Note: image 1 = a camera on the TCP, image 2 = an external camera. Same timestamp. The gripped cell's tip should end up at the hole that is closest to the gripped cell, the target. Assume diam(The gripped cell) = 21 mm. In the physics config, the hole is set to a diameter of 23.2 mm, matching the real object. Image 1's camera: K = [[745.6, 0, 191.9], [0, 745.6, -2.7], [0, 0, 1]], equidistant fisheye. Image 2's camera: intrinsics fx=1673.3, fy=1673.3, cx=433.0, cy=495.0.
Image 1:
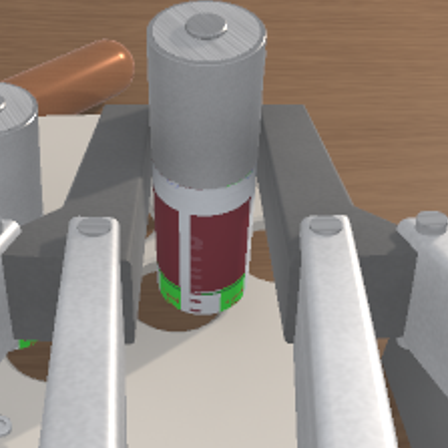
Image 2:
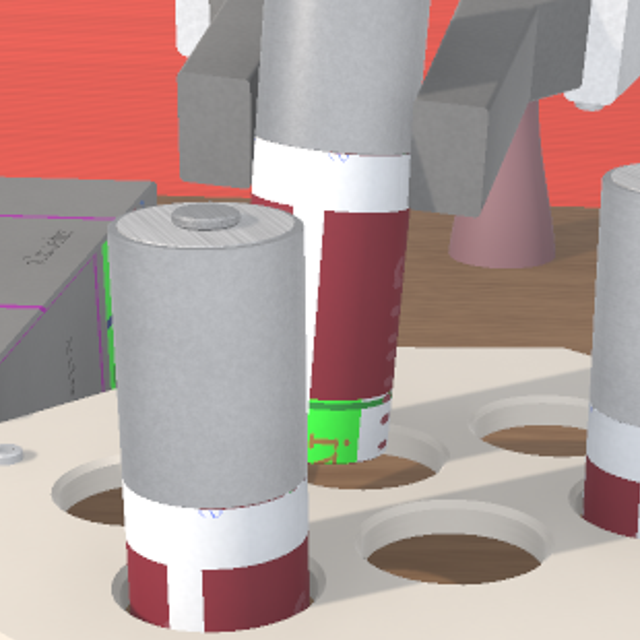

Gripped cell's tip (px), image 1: (202, 279)
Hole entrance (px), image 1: (174, 291)
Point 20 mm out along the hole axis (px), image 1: (179, 230)
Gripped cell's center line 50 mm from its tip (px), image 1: (205, 117)
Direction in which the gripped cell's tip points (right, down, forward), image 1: [0.00, 0.86, 0.51]
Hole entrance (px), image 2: (360, 454)
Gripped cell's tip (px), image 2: (311, 442)
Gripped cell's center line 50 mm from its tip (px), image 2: (341, 72)
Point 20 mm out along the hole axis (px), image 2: (360, 316)
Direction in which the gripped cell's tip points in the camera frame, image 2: [-0.10, 0.94, 0.32]
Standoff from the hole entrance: 2.2 mm
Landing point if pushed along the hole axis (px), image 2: (311, 457)
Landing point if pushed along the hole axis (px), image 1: (202, 285)
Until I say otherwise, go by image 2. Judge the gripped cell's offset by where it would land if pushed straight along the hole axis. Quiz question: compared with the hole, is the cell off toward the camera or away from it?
Toward it
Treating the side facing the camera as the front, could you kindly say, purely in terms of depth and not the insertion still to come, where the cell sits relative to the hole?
In front of it
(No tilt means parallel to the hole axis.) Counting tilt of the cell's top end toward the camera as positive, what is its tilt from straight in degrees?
-4.5°
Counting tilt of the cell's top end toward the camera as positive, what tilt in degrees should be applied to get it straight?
4.5°
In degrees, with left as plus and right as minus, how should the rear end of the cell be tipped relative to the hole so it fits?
+5.0°
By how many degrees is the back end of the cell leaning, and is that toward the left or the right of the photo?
5.0°, toward the right.
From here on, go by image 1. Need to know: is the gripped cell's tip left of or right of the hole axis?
Right
